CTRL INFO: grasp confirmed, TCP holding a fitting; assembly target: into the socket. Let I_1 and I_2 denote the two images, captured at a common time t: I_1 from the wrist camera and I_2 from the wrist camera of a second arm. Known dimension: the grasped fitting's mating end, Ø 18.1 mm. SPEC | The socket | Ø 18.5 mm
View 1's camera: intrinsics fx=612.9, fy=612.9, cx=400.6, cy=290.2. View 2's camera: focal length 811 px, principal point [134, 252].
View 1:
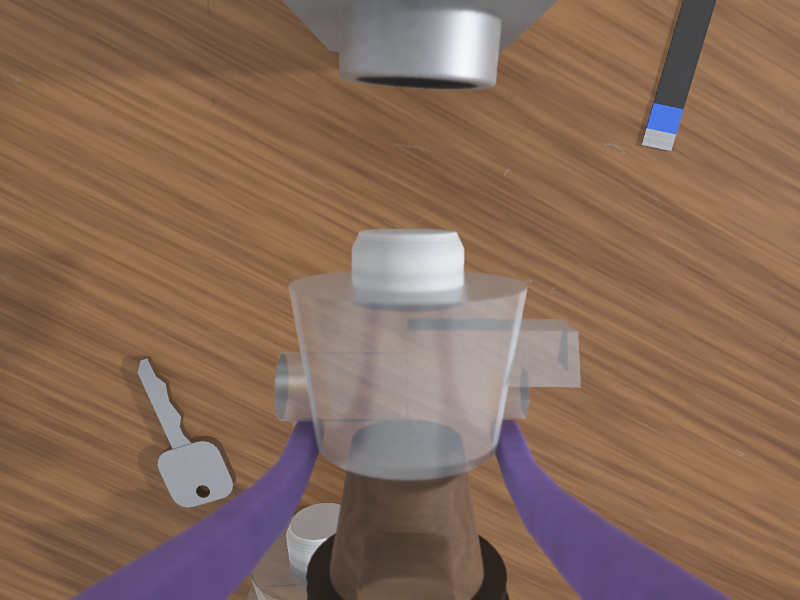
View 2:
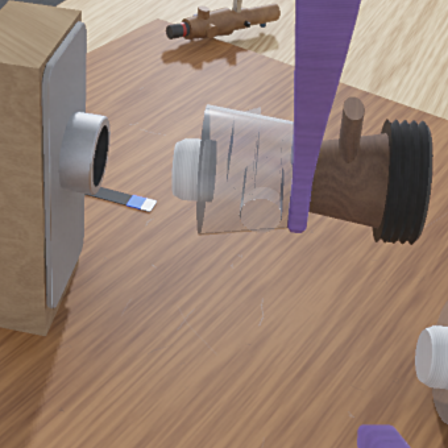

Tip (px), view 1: [407, 231]
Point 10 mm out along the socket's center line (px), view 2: [133, 161]
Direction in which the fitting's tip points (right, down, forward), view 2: [-0.98, -0.07, 0.16]
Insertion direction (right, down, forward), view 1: [0.06, -0.97, -0.24]

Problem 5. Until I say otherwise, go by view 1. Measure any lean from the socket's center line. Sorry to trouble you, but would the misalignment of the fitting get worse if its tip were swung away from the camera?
Yes

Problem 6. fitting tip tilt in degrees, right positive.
-3
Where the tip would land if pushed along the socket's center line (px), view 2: [100, 156]
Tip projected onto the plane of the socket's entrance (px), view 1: [416, 83]
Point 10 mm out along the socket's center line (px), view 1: [412, 150]
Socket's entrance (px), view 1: [416, 83]
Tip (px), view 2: [175, 169]
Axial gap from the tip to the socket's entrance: 22.6 mm

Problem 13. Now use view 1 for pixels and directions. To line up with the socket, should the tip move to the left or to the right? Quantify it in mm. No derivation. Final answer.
0.0 mm
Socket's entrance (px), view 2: [100, 156]
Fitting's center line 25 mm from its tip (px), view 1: [407, 381]
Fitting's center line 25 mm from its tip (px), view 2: [261, 174]
